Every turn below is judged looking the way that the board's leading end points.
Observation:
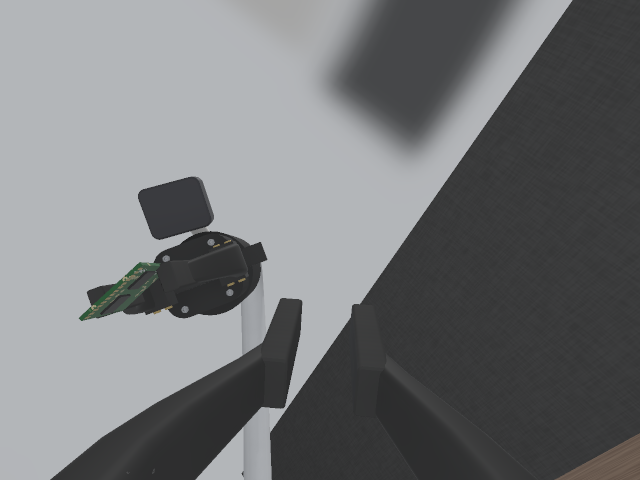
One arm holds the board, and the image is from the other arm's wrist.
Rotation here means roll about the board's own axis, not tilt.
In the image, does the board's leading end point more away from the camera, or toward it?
toward
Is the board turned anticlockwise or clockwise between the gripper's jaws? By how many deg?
24 degrees clockwise
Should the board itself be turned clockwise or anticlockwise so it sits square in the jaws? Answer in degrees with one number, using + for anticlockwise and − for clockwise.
+24
